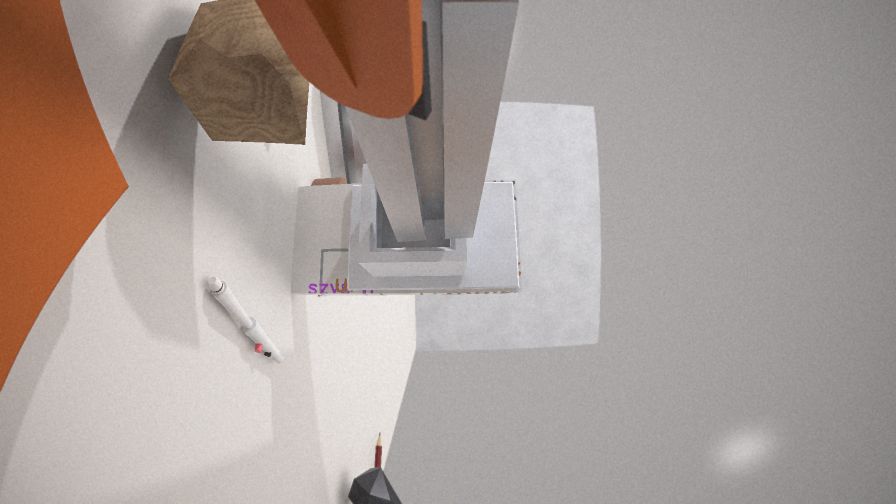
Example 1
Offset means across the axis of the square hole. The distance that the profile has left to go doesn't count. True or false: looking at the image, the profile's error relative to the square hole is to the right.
True

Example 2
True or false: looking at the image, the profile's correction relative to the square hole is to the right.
False

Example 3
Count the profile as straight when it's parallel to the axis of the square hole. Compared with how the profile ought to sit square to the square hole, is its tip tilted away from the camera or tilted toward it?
Toward it

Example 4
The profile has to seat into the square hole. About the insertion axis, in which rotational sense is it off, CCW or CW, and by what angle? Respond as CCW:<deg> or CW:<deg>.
CCW:3

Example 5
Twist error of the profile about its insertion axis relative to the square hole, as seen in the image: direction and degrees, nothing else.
counterclockwise 3°
